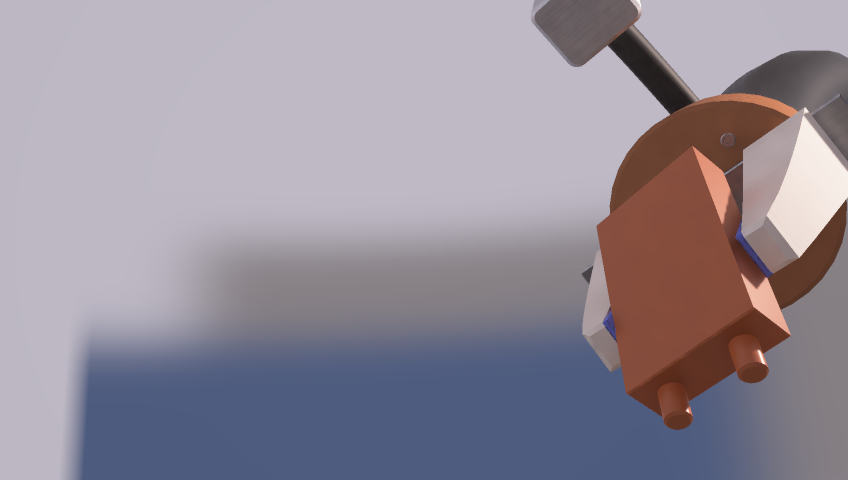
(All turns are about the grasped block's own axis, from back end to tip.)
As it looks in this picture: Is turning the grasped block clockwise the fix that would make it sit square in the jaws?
Yes
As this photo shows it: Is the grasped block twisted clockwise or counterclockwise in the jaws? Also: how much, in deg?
6° counterclockwise
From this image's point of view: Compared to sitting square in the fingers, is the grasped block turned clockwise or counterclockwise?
Counterclockwise
